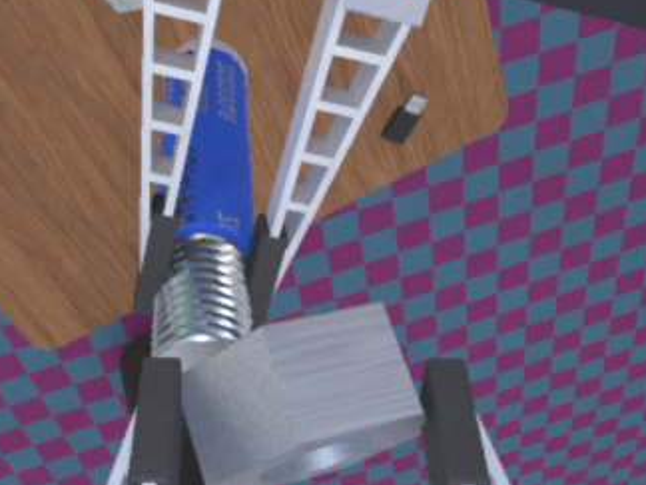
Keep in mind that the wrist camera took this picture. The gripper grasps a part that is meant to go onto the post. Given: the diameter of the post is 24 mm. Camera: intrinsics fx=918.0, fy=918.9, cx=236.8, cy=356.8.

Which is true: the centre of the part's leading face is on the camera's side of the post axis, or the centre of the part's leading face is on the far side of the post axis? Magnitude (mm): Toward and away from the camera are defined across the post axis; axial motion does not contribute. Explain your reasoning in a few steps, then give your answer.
Leading end at [287, 353], post at [201, 374]
Gap along the axis ≈ 26.3 mm
Pushed straight on, it lands at [280, 262]
Its miss has a component of 109.0 px towards the camera
Scale that way ≈ 3.41 px/mm
Offset = 109.0 / 3.41 = 32.0 mm
So: 32.0 mm to the camera's side
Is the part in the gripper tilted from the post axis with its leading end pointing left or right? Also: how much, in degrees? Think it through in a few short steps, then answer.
Leading end at [287, 353]
20 mm back along its center line: [322, 456]
If it were straight, that would be at [294, 436]
The difference has a component of 31.0 px right
At about 5.78 px/mm, that's 31.0 / 5.78 = 5.4 mm
Its back end leans asin(5.4 / 20) = 16° that way, so its leading end points left
So: 16° left
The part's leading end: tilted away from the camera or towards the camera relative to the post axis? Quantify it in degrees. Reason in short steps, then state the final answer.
If it were straight, the part would be seen about 45° from end-on
It's seen about 75° from end-on
Its back end leans 75 - 45 = 30° away from the camera, so its leading end points towards the camera
So: 30° towards
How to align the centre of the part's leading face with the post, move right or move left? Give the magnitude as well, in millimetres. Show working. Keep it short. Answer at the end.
Leading end at [287, 353], post at [201, 374]
Gap along the axis ≈ 26.3 mm
Pushed straight on, it lands at [280, 262]
Its miss has a component of 81.5 px right
Scale that way ≈ 4.62 px/mm
Offset = 81.5 / 4.62 = 17.6 mm
So: 17.6 mm left
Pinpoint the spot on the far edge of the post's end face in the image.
[204, 406]
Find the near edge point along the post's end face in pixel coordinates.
[199, 340]
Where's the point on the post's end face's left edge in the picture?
[154, 375]
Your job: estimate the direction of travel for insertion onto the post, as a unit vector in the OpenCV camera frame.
[-0.02, -0.70, 0.71]
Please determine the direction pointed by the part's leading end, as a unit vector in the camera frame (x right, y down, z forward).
[-0.29, -0.92, 0.27]
